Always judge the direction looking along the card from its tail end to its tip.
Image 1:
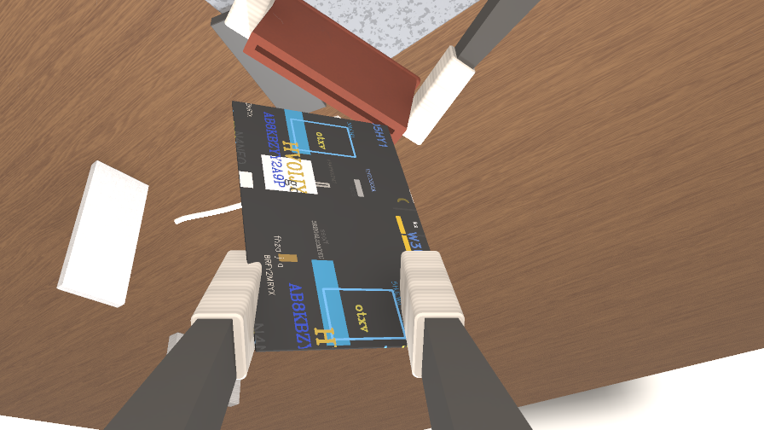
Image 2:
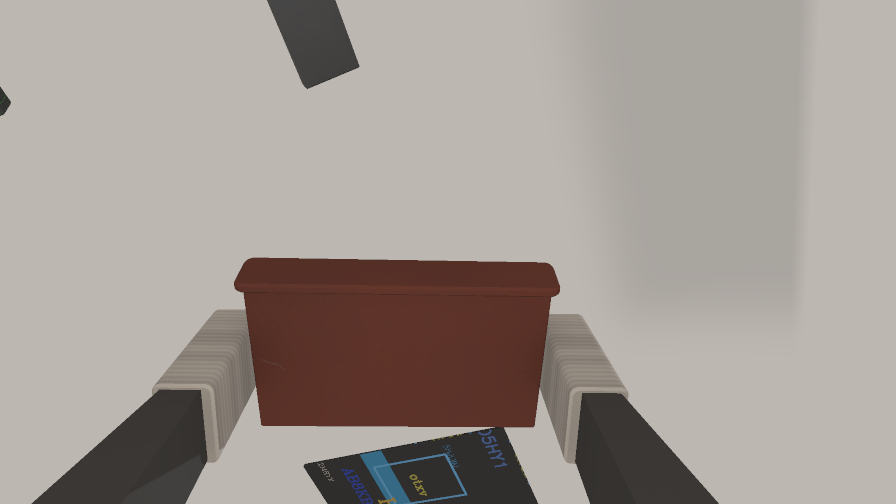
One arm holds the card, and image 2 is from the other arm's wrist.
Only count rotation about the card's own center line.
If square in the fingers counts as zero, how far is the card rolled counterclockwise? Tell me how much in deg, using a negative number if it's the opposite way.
-20
